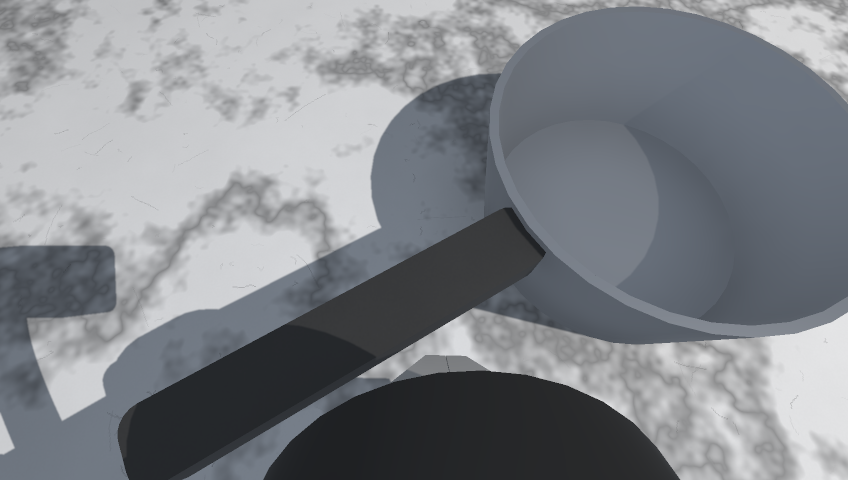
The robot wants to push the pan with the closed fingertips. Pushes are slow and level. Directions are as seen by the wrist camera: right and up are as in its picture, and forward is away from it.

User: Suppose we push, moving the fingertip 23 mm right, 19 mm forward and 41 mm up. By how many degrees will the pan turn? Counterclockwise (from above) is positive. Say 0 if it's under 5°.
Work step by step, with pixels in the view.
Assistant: The push goes from (445, 361) to (507, 227).
In the view, it goes mostly up.
The center of mass is at (618, 200). Projected to the push's height, it's at (654, 162).
The push's line passes left of the center of mass.
Pushing up, left of the center of mass, turns it clockwise.
Answer: -12

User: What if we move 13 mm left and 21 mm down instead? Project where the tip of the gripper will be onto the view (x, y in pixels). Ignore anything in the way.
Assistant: (401, 431)

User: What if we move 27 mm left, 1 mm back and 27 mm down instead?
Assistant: (354, 451)

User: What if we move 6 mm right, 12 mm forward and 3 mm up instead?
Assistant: (459, 340)

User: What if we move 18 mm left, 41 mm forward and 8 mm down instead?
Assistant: (395, 350)

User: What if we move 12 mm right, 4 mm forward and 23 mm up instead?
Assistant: (482, 285)

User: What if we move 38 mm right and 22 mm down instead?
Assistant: (570, 434)
